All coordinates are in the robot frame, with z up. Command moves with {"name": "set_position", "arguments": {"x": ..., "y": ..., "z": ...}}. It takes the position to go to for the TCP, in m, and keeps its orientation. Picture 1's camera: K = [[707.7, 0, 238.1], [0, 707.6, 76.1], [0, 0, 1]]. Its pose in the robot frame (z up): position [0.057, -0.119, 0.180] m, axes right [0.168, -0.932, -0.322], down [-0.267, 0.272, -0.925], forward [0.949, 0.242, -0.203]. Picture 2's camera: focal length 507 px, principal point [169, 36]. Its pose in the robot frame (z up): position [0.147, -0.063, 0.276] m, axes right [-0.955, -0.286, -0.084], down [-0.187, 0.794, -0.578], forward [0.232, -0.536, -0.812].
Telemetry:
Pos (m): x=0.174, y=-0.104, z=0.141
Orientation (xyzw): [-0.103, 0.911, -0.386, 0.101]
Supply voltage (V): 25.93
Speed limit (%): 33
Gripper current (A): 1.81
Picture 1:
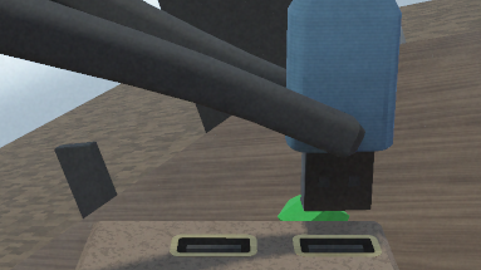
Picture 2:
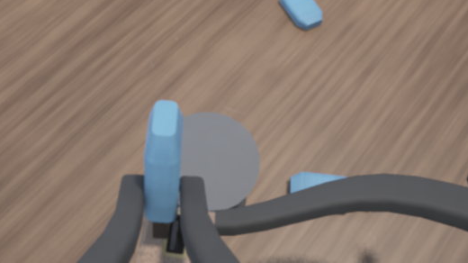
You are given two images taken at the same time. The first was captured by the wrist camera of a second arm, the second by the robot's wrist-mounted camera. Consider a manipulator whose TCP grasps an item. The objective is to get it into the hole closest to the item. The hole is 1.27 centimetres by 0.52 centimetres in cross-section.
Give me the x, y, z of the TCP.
x=0.174, y=-0.104, z=0.141
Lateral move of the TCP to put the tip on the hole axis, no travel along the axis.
{"name": "set_position", "arguments": {"x": 0.169, "y": -0.105, "z": 0.141}}
